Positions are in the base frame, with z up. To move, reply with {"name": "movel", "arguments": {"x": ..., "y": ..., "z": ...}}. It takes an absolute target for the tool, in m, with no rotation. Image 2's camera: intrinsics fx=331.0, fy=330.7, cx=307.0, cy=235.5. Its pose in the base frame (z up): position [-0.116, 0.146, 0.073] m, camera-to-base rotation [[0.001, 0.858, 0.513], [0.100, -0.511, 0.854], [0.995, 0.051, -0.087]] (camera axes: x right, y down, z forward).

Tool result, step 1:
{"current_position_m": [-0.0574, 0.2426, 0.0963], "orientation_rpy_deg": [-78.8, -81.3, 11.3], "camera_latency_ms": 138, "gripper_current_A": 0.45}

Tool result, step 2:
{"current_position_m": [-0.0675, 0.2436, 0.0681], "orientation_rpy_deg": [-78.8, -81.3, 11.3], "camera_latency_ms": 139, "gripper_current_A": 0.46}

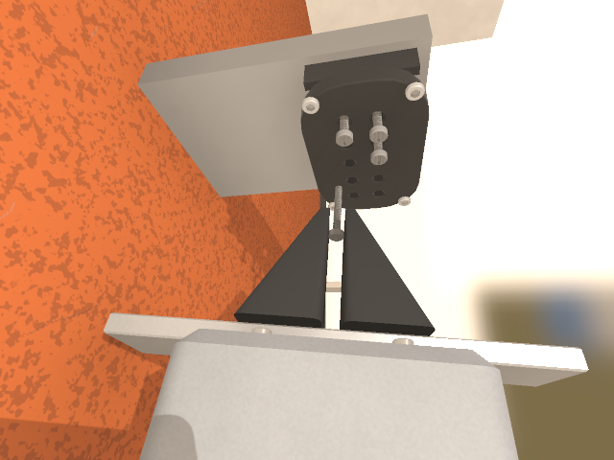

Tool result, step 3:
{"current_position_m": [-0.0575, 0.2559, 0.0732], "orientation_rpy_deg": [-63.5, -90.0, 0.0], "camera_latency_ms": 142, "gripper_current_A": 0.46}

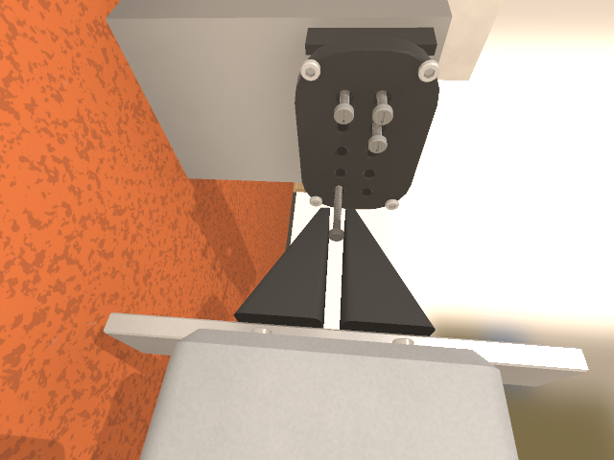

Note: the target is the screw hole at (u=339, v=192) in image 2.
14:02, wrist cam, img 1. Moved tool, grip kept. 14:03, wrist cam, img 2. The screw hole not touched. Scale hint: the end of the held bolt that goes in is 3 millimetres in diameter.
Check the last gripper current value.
0.46 A
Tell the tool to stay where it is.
{"name": "movel", "arguments": {"x": -0.0575, "y": 0.2559, "z": 0.0732}}
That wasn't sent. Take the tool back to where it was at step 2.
{"name": "movel", "arguments": {"x": -0.0675, "y": 0.2436, "z": 0.0681}}
